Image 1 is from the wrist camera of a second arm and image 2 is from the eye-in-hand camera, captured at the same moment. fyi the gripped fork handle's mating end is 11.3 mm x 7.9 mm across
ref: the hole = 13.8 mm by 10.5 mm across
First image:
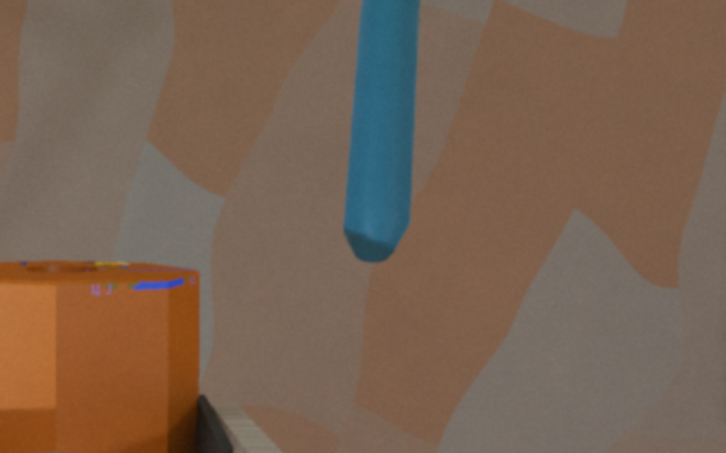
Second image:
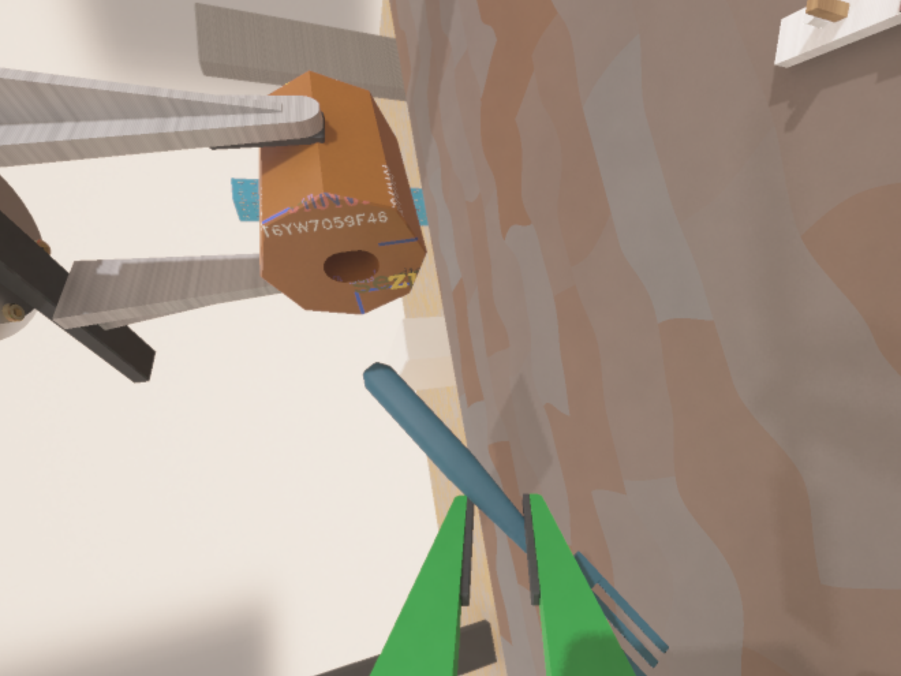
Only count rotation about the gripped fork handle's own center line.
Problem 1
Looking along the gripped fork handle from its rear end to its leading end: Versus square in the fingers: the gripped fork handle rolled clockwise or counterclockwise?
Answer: clockwise
